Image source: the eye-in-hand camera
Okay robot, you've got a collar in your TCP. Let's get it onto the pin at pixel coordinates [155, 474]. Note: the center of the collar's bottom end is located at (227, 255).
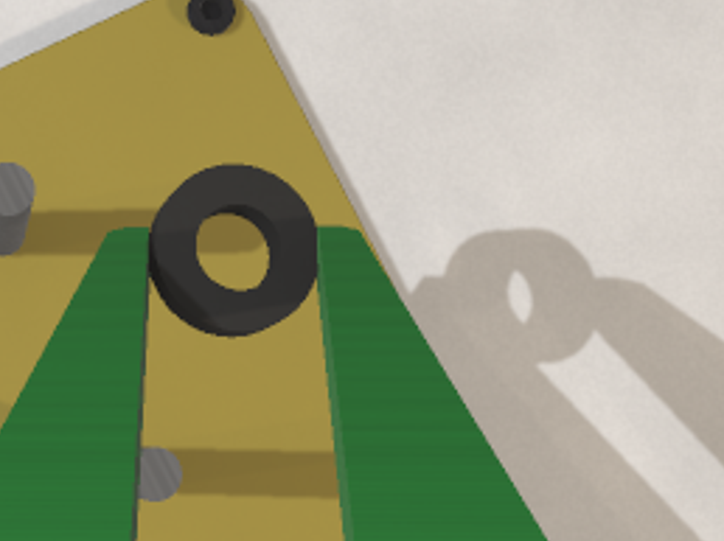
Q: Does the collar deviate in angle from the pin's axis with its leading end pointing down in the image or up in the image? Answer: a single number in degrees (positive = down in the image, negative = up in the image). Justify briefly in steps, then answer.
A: Leading end at (227, 255)
10 mm back along its center line: (251, 236)
If it were straight, that would be at (245, 242)
The difference has a component of 6.2 px up in the image
At about 9.84 px/mm, that's 6.2 / 9.84 = 0.6 mm
Its tail end leans asin(0.6 / 10) = 3° that way, so its leading end points down in the image
Answer: 3
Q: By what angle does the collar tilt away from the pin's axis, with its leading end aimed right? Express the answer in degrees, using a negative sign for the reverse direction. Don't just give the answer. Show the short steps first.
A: Leading end at (227, 255)
10 mm back along its center line: (251, 236)
If it were straight, that would be at (245, 242)
The difference has a component of 6.8 px right
At about 9.78 px/mm, that's 6.8 / 9.78 = 0.7 mm
Its tail end leans asin(0.7 / 10) = 4° that way, so its leading end points left
Answer: -4
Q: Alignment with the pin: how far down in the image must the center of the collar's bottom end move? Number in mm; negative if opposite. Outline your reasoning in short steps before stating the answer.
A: Leading end at (227, 255), pin at (155, 474)
Gap along the axis ≈ 9.1 mm
Pushed straight on, it lands at (213, 266)
Its miss has a component of 208.8 px up in the image
Scale that way ≈ 8.88 px/mm
Offset = 208.8 / 8.88 = 23.5 mm
Answer: 23.5
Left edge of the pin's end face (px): (128, 474)
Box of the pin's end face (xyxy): [128, 447, 181, 501]
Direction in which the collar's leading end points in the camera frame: [-0.21, 0.16, 0.96]
